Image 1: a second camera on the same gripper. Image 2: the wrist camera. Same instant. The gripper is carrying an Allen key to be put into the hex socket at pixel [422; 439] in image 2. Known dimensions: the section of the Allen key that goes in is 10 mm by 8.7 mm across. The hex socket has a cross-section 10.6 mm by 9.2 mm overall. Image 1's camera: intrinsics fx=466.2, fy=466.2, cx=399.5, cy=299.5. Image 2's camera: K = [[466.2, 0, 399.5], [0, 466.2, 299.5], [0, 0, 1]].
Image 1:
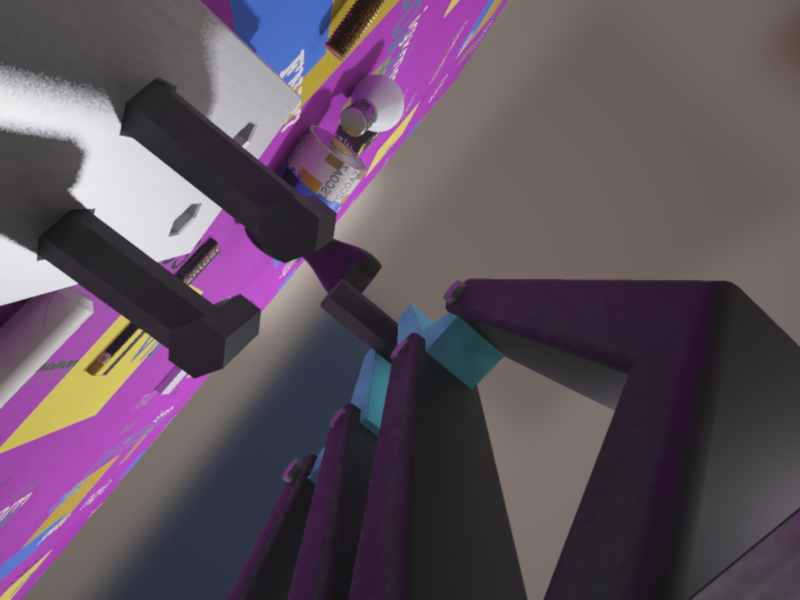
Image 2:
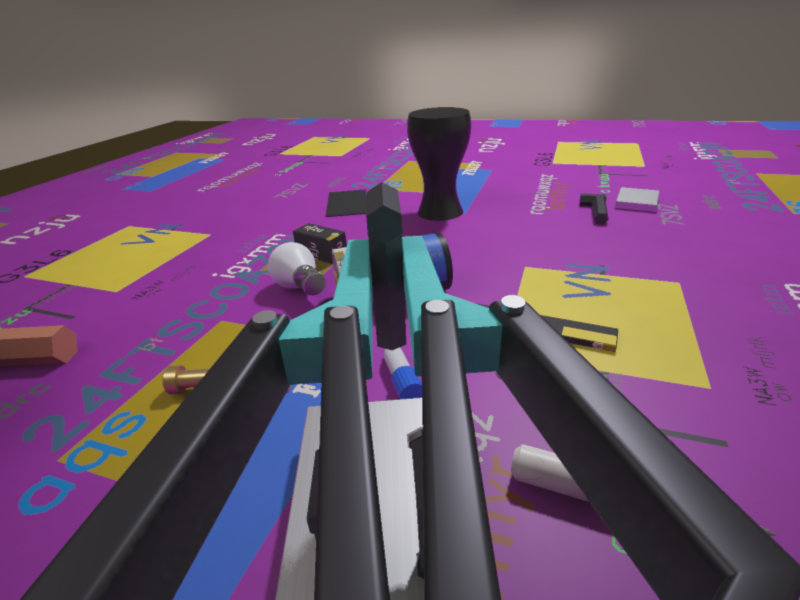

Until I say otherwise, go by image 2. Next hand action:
Move the Allen key 8 mm right and 4 mm closer to the camera. Then push it straight in.
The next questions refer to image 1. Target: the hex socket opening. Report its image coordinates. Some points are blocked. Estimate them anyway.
(185, 219)
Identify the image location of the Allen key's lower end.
(330, 291)
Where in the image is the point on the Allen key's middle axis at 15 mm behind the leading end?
(374, 327)
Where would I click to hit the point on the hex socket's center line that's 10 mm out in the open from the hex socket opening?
(218, 245)
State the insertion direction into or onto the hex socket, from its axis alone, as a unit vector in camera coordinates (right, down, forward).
[-0.77, -0.62, -0.14]
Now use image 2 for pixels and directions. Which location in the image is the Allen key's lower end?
(391, 342)
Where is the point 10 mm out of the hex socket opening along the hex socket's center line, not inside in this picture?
(421, 418)
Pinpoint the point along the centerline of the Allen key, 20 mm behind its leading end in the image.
(388, 283)
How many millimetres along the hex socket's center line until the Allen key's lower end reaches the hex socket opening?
39 mm
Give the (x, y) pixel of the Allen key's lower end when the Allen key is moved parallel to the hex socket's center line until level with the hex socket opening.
(399, 432)
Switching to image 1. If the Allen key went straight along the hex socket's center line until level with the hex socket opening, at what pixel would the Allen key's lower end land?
(209, 195)
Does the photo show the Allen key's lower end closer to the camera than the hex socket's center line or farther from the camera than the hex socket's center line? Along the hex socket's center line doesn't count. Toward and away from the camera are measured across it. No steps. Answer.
Farther
